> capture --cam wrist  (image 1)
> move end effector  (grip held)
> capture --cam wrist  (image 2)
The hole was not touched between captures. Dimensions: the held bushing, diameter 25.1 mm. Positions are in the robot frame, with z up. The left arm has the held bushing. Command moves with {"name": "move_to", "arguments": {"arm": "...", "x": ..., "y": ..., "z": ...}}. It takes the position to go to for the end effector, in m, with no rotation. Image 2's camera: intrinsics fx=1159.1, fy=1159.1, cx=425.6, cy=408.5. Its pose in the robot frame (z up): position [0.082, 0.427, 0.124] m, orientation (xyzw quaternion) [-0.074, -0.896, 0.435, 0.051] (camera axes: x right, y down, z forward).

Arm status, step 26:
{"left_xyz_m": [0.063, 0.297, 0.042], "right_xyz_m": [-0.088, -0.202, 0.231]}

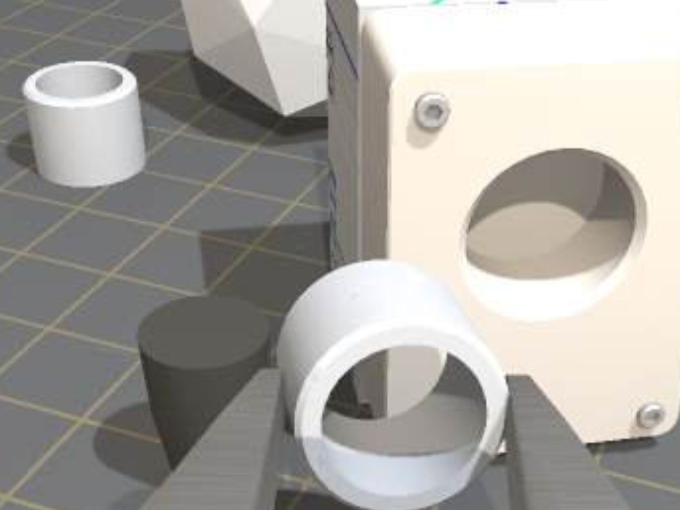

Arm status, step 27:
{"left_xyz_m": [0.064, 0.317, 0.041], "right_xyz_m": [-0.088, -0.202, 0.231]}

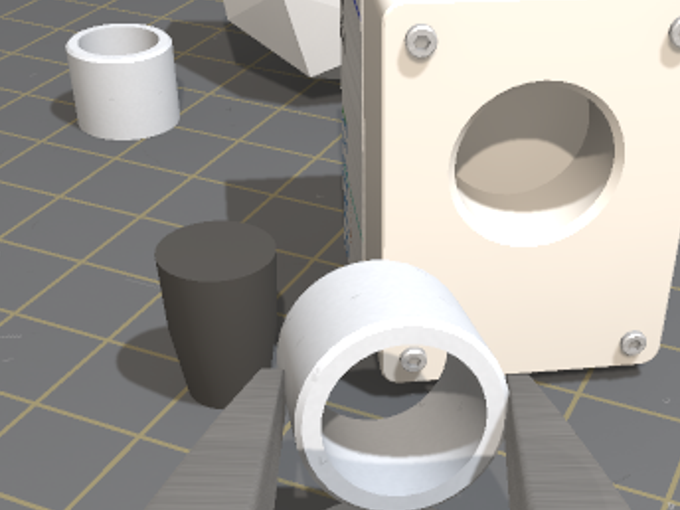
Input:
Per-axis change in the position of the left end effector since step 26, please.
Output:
[0.001, 0.020, -0.001]

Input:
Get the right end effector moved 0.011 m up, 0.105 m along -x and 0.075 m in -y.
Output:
{"name": "move_to", "arguments": {"arm": "right", "x": -0.193, "y": -0.277, "z": 0.242}}
